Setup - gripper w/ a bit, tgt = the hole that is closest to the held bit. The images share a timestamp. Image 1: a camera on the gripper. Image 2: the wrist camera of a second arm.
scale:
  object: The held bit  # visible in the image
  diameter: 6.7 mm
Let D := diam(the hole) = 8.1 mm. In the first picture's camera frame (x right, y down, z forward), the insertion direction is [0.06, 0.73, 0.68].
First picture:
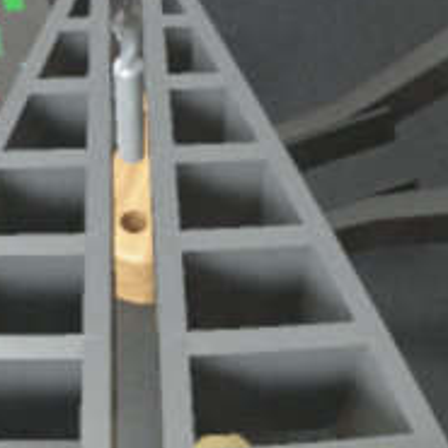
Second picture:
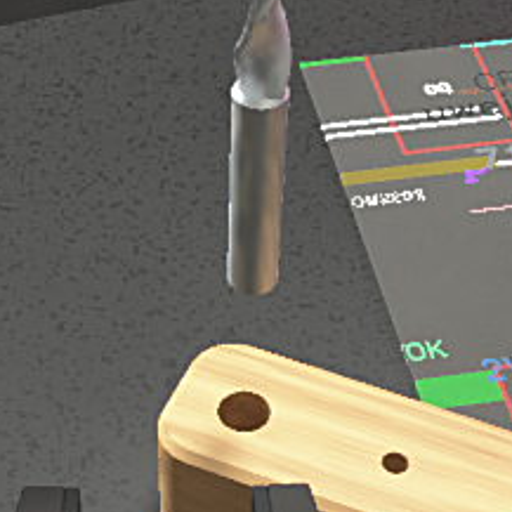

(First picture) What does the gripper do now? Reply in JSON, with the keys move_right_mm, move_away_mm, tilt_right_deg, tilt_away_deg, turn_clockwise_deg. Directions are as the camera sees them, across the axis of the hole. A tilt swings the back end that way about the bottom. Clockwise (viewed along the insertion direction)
{"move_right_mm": -0.1, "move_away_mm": -0.4, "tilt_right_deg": 0, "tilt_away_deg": 0, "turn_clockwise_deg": 0}

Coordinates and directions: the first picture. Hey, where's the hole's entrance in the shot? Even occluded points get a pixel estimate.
(134, 221)

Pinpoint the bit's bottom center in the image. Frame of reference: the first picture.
(132, 155)

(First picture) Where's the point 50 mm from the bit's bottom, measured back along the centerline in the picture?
(126, 1)

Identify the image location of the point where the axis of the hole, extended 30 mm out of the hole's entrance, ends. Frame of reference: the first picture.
(131, 150)

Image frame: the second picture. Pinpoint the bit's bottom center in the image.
(252, 281)

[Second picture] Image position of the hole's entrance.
(244, 411)

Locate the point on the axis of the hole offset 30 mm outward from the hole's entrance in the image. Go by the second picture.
(250, 267)

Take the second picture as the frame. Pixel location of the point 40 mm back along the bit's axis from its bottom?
(263, 27)

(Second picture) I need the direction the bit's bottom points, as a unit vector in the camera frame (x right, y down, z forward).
[0.02, 0.64, 0.77]

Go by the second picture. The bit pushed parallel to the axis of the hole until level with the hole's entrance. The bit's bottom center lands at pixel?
(246, 411)

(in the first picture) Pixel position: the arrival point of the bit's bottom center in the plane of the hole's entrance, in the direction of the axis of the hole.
(134, 220)
